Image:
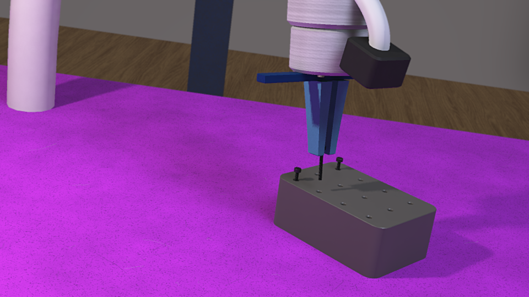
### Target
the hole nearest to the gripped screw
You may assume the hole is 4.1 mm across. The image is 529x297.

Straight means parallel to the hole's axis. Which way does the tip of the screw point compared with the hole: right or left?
Right

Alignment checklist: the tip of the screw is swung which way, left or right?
right
